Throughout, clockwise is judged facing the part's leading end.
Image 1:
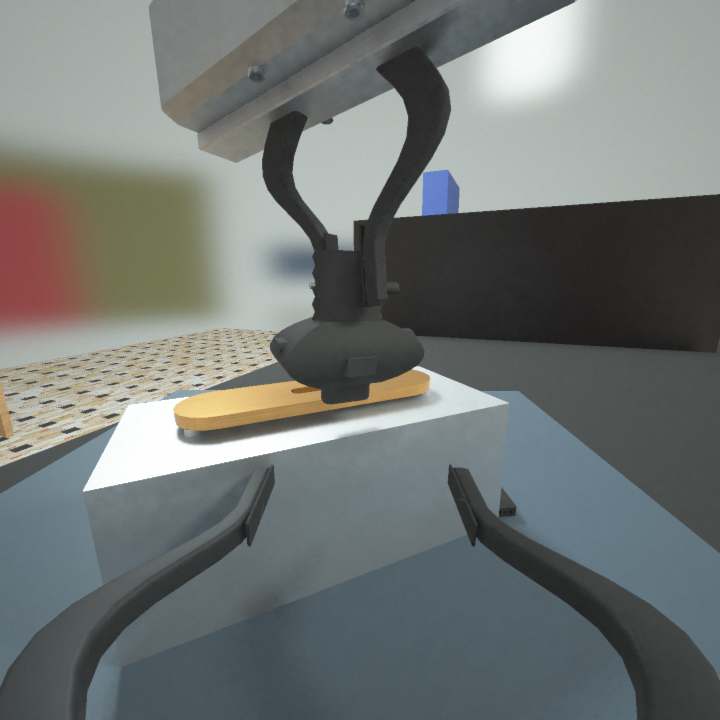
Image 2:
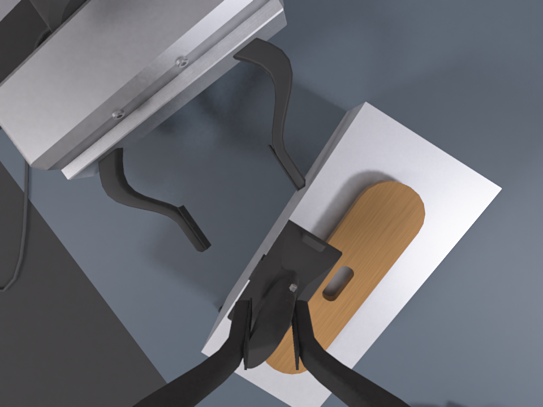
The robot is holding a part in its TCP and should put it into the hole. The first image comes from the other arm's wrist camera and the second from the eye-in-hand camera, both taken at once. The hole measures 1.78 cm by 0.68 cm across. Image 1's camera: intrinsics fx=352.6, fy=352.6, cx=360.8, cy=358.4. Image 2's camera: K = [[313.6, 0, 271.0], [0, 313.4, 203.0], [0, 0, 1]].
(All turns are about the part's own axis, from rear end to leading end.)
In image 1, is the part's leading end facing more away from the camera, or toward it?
away

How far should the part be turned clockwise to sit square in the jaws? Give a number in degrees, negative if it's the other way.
+30
